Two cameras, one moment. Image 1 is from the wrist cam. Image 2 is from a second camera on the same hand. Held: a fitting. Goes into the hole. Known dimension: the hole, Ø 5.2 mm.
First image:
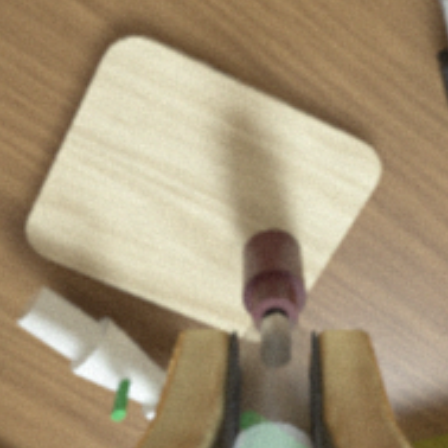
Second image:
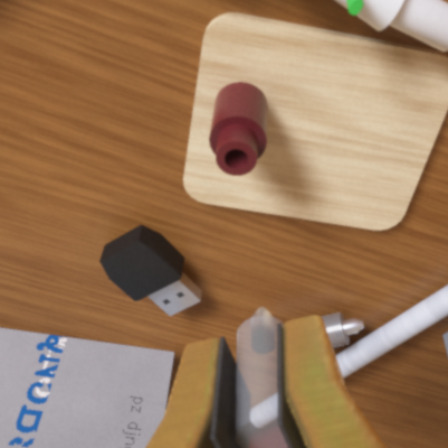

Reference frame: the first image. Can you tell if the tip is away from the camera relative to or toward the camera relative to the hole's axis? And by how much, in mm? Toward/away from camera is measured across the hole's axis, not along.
toward, 19 mm
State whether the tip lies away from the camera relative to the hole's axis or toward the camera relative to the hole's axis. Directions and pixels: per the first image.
toward
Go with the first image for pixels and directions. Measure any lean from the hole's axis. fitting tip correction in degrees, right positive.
-2
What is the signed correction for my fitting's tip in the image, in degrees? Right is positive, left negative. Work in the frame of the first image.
-2°
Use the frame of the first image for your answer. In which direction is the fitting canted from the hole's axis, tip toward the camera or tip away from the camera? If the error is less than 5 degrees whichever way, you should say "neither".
neither
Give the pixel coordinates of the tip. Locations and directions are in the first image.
(276, 319)
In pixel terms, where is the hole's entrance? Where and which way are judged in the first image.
(275, 318)
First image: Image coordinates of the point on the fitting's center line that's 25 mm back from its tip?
(273, 435)
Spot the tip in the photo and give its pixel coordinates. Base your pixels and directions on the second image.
(262, 310)
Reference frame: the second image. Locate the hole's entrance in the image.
(236, 159)
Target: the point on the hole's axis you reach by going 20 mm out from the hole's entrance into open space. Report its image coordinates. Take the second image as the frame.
(230, 218)
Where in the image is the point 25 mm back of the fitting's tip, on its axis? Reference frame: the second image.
(265, 420)
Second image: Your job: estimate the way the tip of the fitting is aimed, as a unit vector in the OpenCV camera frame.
[-0.02, -0.60, 0.80]
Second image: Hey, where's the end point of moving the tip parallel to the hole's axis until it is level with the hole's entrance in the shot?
(264, 223)
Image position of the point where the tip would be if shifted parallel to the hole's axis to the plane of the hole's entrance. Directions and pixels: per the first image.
(271, 231)
